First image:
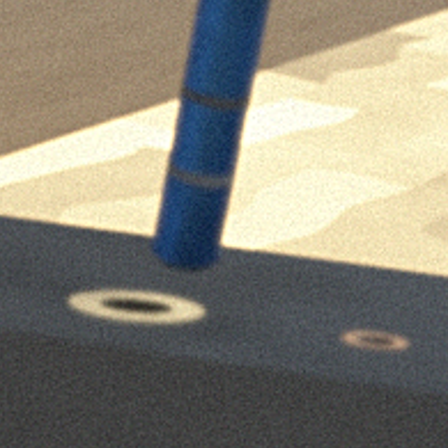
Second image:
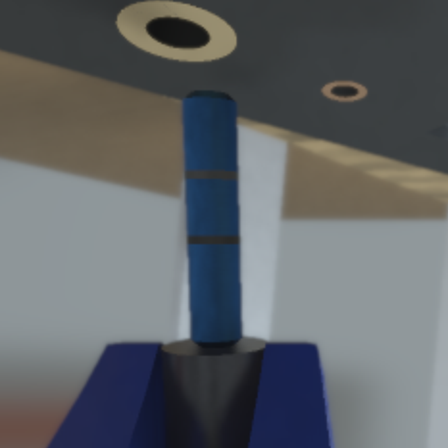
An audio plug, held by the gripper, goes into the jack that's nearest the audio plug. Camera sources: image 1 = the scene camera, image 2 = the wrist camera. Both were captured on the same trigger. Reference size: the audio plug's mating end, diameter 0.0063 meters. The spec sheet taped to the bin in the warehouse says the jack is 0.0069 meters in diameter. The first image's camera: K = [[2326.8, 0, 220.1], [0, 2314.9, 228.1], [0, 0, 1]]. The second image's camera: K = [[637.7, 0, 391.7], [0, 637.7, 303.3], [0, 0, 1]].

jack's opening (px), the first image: (136, 306)
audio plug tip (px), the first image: (183, 262)
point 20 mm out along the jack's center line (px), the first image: (154, 96)
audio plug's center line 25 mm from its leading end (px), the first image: (233, 7)
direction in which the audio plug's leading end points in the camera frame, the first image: [-0.18, 0.91, 0.38]
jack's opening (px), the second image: (178, 33)
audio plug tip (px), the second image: (209, 93)
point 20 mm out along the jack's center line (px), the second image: (171, 208)
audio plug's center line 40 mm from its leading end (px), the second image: (219, 422)
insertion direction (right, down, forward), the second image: [0.00, -0.99, 0.11]
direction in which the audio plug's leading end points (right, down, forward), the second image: [0.01, -0.99, -0.13]
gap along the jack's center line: 5 mm
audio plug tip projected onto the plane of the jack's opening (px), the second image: (210, 52)
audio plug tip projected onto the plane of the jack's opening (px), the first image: (178, 316)

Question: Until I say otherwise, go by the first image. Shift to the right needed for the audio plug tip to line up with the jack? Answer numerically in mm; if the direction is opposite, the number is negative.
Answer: -4

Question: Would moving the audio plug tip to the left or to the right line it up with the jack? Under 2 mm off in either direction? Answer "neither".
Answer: left

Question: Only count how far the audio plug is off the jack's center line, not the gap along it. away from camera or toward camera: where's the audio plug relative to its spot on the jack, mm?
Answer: toward camera, 3 mm

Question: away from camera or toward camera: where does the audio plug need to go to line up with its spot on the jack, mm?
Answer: away from camera, 3 mm

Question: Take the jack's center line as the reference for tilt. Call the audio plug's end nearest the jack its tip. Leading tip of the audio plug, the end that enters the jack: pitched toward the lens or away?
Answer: Away

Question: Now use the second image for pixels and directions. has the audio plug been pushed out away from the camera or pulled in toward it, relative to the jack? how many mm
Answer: pushed out away from the camera, 3 mm

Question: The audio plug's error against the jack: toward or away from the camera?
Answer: Away

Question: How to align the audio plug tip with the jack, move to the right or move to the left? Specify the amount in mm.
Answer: left, 4 mm

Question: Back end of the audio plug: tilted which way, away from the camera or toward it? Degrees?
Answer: Away from the camera, 13°
